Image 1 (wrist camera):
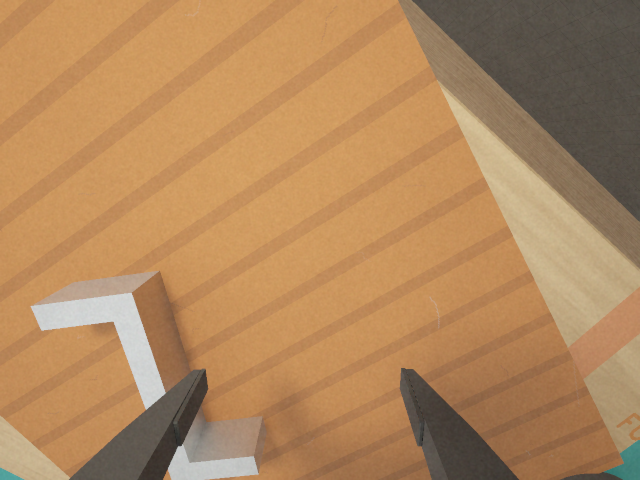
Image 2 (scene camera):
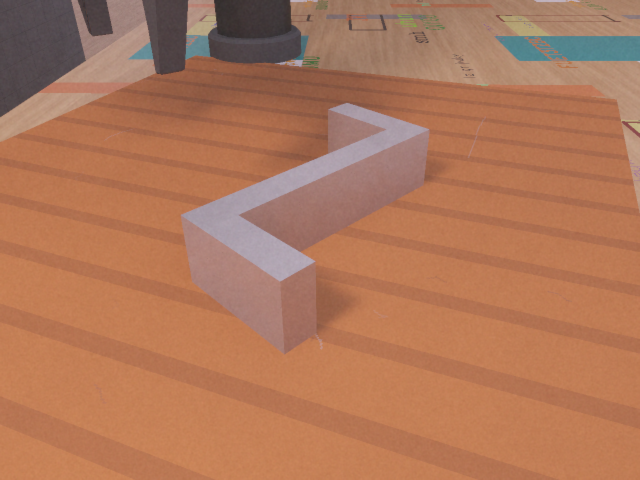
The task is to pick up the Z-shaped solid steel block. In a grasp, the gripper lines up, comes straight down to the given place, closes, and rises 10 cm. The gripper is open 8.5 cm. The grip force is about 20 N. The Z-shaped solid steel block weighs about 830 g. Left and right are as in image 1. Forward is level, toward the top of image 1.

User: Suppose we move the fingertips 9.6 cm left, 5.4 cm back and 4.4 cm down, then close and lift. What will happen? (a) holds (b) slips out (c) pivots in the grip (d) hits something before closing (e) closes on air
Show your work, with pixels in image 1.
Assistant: Open fingertips: [86, 400] and [222, 400]
Their height above the table: 2.6 cm
Way in: clear.
The fingers overlap it by 0.6 cm from their tips.
Width at the pads: 1.6 cm
Once gripped, the pads press on it about 5° from head-on.
Weight: about 830 g
Center of mass: [166, 378], 0.8 cm horizontally from the middle of where it's gripped
The pads can hold that.
Answer: a

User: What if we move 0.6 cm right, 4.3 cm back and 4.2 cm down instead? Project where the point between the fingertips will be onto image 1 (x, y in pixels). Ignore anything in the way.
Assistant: [318, 390]

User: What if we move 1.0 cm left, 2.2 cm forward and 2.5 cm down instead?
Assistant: [286, 306]

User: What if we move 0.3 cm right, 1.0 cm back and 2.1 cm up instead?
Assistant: [307, 437]

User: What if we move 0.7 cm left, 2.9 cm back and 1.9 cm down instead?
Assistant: [293, 400]

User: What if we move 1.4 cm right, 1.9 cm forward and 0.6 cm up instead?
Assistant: [335, 348]

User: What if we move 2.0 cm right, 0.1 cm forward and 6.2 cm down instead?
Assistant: [341, 308]
